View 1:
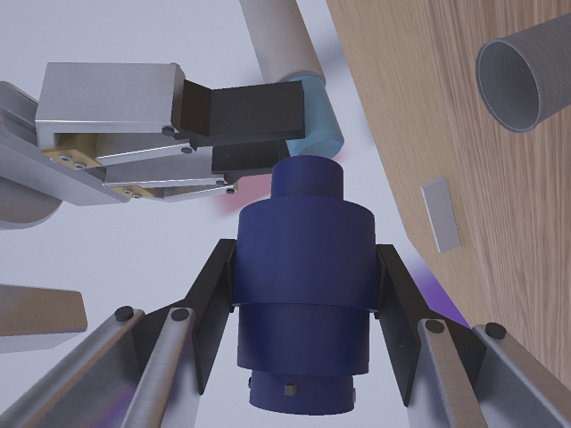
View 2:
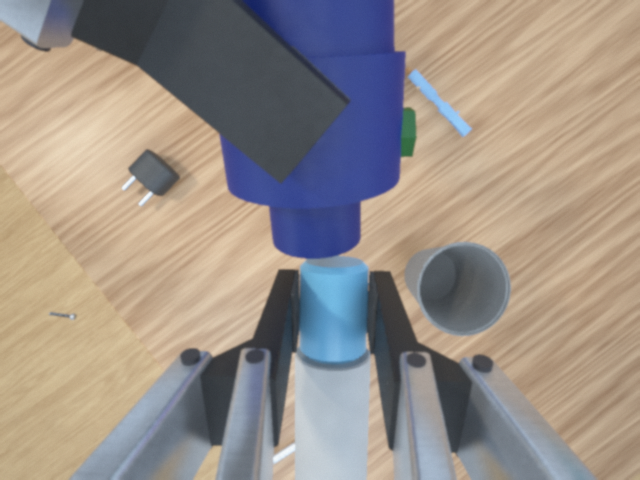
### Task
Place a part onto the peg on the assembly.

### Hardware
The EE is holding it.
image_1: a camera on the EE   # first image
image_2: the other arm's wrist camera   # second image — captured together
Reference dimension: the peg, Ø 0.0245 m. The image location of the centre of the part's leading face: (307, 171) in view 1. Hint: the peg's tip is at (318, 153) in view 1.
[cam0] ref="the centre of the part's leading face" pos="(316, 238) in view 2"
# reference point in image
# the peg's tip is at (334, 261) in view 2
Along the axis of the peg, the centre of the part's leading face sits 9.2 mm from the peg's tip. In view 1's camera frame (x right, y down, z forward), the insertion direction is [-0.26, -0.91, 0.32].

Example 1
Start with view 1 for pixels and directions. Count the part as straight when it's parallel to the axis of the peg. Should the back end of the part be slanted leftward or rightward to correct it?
It should be slanted rightward.

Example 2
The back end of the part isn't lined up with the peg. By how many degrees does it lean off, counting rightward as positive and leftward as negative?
-17°

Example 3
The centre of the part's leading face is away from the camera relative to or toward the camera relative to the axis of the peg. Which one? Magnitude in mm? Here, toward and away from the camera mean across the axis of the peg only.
6.1 mm toward

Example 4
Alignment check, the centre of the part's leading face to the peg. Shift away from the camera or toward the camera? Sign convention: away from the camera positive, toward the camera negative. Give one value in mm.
6.1

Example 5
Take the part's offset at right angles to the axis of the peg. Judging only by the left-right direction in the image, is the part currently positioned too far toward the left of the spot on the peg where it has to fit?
Yes

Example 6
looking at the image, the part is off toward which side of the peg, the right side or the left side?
the left side
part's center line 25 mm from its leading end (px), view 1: (305, 229)
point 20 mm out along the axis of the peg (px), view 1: (332, 194)
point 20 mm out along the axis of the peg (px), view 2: (335, 204)
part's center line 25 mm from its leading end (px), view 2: (312, 164)
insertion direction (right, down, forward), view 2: [-0.01, 0.99, 0.15]
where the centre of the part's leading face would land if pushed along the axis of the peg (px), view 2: (316, 265)
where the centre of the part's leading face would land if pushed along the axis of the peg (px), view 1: (301, 152)
